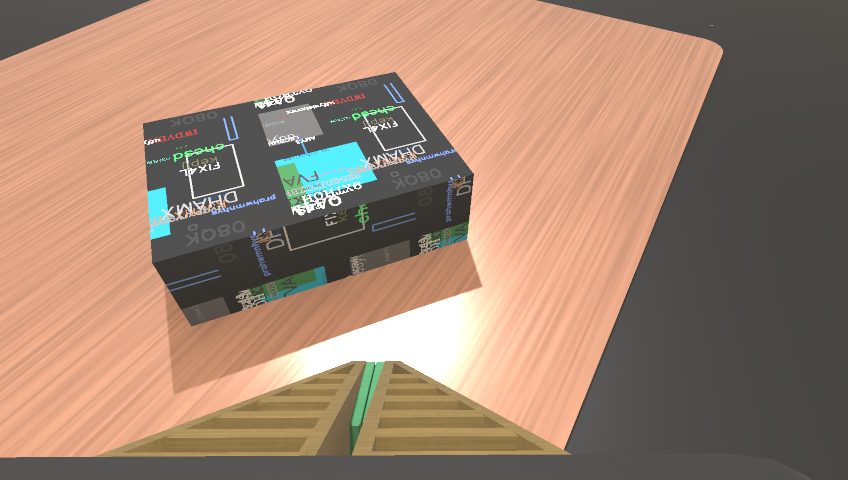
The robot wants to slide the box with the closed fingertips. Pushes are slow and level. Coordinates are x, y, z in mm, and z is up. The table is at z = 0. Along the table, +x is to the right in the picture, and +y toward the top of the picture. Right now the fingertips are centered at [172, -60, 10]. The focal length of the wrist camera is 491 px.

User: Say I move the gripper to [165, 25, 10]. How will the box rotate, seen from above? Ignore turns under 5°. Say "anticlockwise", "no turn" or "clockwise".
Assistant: anticlockwise
